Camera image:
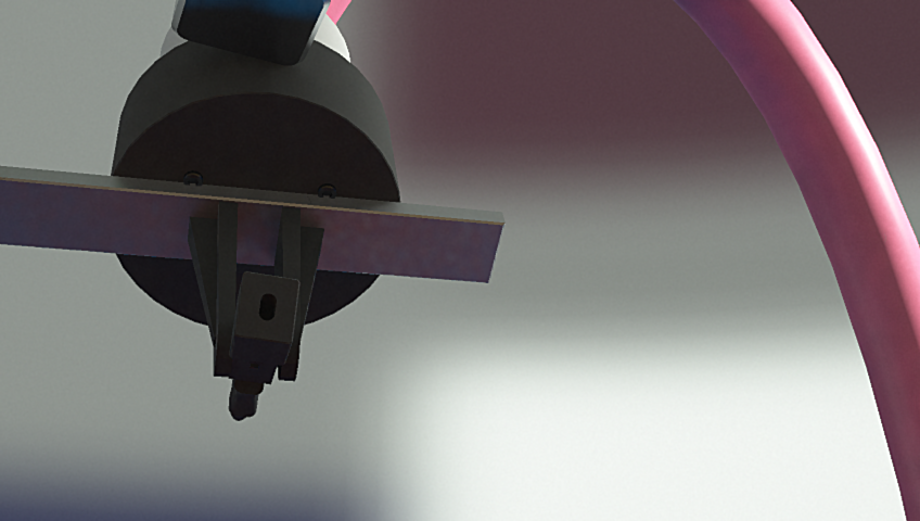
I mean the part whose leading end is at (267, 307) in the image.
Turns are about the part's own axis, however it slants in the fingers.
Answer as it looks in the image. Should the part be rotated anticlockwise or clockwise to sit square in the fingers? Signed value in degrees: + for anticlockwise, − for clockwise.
5
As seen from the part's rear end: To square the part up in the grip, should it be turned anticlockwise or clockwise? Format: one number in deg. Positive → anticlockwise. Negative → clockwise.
-5
